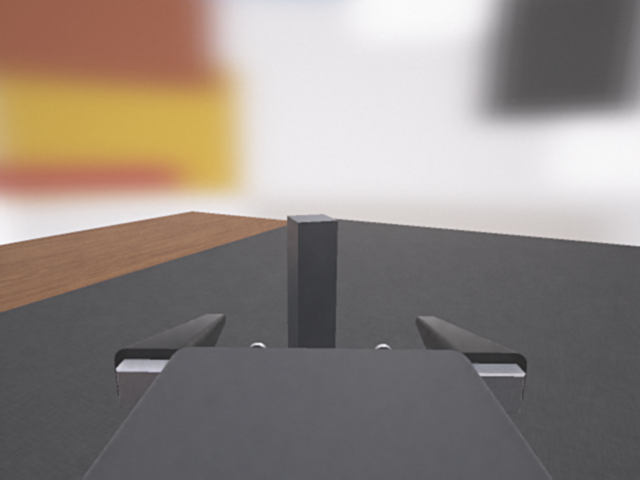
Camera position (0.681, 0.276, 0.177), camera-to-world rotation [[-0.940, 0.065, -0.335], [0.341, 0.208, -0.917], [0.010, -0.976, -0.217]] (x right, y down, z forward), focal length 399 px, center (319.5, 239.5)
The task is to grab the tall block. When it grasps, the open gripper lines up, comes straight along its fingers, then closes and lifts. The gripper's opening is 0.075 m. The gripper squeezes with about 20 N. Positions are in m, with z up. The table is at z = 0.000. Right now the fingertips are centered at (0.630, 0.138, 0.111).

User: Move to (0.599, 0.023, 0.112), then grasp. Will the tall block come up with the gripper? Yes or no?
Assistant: No
